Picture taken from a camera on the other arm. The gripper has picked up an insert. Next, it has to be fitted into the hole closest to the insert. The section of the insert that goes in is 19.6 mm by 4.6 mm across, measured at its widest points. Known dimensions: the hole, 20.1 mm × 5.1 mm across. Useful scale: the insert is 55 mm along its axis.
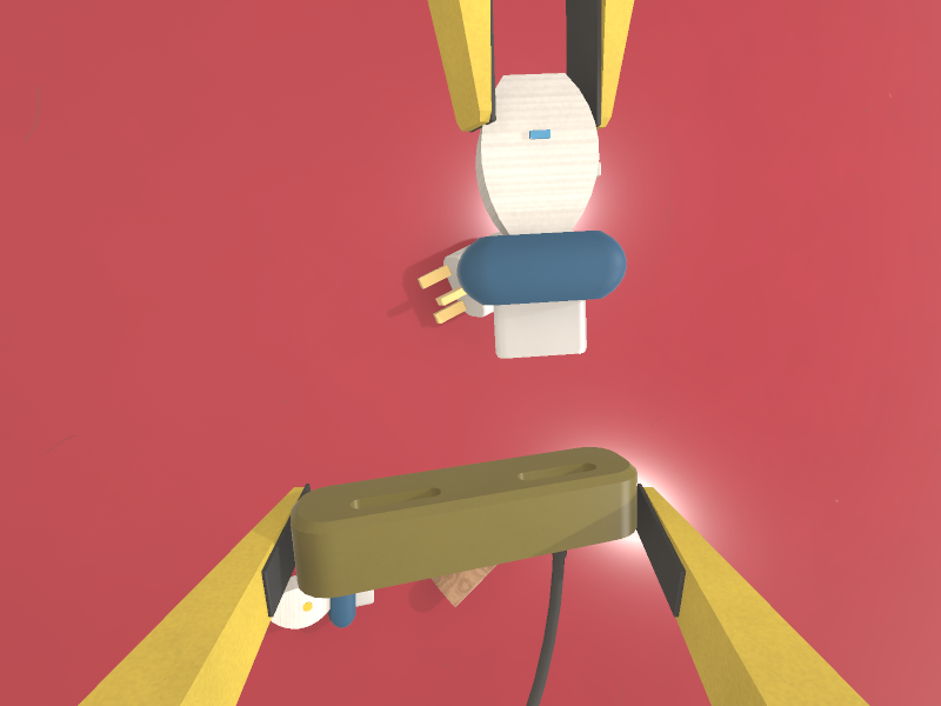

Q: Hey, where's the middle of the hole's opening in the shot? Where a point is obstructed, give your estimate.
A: (557, 471)
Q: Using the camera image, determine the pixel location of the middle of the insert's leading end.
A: (541, 354)
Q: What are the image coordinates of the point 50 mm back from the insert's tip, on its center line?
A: (531, 108)
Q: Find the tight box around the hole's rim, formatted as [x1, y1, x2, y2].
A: [515, 461, 600, 481]
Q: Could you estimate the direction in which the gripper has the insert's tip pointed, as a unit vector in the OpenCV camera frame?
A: [0.06, 0.99, 0.15]
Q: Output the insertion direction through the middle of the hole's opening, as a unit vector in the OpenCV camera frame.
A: [0.05, 0.98, 0.19]
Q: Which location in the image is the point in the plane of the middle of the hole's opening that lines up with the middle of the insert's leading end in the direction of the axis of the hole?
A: (544, 486)
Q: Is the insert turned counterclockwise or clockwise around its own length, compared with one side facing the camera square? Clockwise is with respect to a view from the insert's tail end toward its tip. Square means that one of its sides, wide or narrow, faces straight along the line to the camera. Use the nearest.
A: Counterclockwise
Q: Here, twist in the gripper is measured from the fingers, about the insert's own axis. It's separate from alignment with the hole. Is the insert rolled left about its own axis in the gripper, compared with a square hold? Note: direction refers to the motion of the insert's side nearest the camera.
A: Yes
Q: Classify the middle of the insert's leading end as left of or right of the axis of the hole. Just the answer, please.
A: Left
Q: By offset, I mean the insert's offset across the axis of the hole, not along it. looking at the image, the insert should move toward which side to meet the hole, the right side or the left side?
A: the right side
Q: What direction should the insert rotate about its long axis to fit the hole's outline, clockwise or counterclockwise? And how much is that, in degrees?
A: Counterclockwise, 12°
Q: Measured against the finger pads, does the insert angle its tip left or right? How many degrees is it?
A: 0°
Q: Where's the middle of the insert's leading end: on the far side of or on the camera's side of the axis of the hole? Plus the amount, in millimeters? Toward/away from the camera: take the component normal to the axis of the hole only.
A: Camera's side, 9 mm
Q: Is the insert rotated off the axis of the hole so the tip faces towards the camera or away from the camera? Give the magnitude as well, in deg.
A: Towards, 2°
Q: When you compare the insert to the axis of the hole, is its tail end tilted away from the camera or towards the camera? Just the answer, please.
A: Away
